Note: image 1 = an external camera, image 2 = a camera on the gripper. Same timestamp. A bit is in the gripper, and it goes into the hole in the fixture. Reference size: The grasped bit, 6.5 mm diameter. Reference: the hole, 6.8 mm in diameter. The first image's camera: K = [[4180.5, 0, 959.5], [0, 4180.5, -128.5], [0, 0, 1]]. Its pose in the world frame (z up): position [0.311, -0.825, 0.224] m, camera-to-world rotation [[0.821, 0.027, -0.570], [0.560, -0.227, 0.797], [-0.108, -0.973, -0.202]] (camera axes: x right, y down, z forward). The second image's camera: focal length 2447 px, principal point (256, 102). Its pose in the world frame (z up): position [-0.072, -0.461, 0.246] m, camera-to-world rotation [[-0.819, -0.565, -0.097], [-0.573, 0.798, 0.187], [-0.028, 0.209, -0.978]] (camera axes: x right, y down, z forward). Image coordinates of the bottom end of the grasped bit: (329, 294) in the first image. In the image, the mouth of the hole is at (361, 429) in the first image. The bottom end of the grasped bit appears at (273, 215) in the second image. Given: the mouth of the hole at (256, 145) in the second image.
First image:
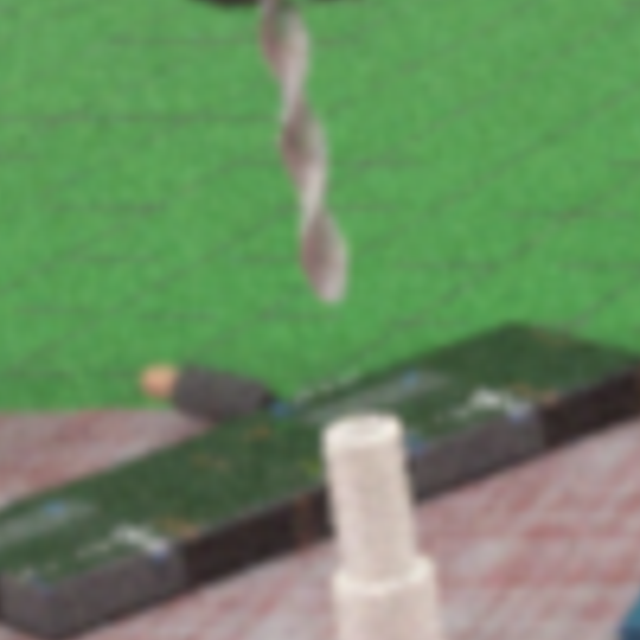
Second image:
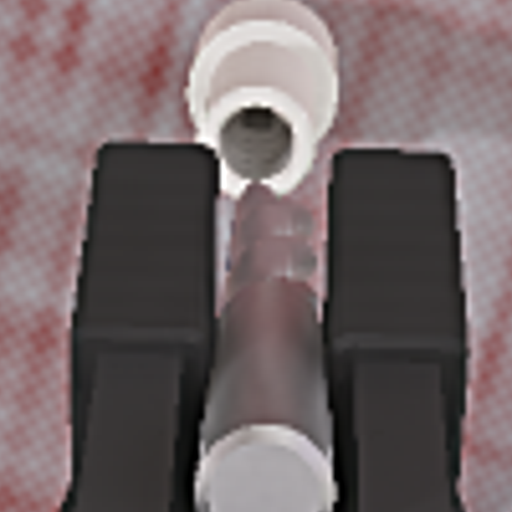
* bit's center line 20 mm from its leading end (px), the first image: (305, 163)
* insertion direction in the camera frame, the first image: [0.11, 0.97, 0.20]
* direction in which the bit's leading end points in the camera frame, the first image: [0.12, 0.95, 0.30]
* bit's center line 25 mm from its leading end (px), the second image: (271, 271)
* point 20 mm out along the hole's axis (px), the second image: (249, 201)
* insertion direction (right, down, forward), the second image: [0.03, -0.21, 0.98]
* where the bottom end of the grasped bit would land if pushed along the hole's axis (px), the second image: (277, 158)
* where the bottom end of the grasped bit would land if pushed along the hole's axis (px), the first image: (348, 427)

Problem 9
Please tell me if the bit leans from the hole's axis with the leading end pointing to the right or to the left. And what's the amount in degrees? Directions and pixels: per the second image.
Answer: 1 deg left

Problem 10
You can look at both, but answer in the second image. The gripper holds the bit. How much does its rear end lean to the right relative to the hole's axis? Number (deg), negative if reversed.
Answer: +1

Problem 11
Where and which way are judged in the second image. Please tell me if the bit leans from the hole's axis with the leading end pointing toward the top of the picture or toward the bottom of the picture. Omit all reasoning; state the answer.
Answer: down

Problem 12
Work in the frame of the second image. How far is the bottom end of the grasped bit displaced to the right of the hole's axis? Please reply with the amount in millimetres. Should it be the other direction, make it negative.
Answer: +1.9

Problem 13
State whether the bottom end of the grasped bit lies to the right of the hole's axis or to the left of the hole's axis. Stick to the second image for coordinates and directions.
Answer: right

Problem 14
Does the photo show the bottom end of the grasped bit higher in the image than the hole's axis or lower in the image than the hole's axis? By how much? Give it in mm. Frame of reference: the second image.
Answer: 1.2 mm lower

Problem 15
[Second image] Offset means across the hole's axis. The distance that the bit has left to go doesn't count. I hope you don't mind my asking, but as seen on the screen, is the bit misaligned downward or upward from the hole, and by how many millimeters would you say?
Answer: Downward, 1.2 mm
